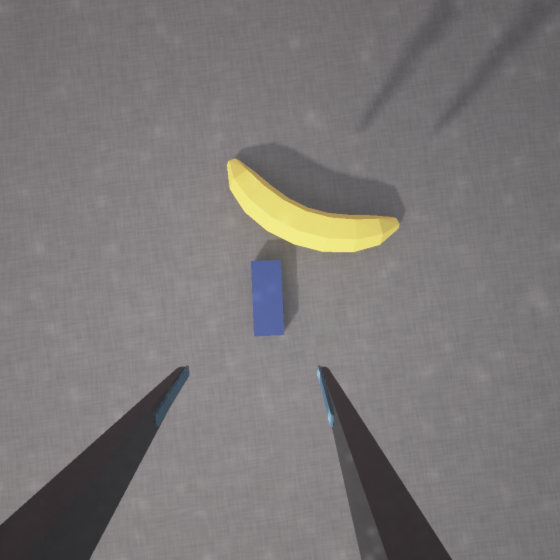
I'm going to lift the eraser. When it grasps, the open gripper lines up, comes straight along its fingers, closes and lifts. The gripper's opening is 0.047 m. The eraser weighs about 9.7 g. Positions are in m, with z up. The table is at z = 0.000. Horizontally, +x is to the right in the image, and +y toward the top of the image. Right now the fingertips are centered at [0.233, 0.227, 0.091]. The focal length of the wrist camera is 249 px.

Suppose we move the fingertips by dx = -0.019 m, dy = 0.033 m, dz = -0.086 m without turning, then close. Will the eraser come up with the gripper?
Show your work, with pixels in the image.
Open fingertips: [208, 285] and [273, 285]
Their height above the table: 0.004 m
Way in: a finger hits the eraser at [273, 290].
Answer: No.
